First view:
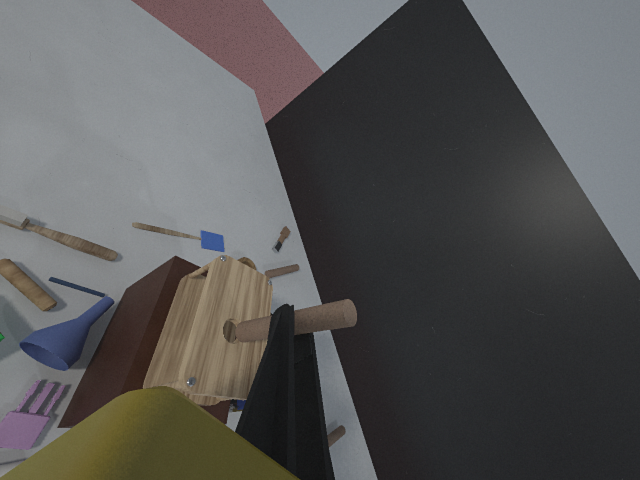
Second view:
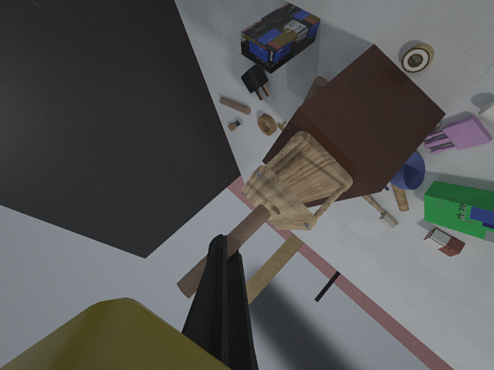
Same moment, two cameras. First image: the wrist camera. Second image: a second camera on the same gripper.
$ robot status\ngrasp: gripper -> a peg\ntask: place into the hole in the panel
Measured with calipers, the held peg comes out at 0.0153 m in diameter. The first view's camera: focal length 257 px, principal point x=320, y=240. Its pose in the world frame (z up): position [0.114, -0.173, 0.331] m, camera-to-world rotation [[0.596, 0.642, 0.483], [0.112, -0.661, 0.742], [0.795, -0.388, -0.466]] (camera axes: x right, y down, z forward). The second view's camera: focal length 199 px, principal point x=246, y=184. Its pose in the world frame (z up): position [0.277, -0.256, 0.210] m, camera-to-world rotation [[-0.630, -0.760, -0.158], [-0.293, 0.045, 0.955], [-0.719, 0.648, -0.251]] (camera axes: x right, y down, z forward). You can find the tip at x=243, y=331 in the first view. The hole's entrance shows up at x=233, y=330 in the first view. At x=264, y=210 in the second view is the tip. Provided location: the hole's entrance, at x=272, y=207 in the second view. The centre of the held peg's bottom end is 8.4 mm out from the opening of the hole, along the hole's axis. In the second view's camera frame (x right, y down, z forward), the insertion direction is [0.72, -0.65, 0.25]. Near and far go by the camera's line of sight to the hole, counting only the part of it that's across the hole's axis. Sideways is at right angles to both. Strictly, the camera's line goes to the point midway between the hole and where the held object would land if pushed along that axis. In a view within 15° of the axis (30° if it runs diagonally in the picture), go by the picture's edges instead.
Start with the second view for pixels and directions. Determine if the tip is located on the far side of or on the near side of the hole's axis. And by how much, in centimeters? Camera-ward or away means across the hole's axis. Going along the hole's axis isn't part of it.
near side, 0.25 cm
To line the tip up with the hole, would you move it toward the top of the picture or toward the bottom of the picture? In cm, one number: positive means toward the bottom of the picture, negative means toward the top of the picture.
0.29
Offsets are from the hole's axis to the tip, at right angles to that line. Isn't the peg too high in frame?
Yes
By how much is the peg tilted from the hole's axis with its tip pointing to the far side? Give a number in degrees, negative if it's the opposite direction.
5.8
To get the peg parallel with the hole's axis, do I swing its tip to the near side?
yes
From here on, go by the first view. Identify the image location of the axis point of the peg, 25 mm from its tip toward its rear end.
x=266, y=327
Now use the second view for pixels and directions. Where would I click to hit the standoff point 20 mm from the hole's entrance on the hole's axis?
x=258, y=221
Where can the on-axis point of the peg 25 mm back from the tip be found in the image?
x=246, y=228
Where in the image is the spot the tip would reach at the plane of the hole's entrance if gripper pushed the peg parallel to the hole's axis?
x=271, y=204
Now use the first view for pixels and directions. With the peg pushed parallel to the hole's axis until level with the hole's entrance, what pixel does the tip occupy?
x=236, y=334
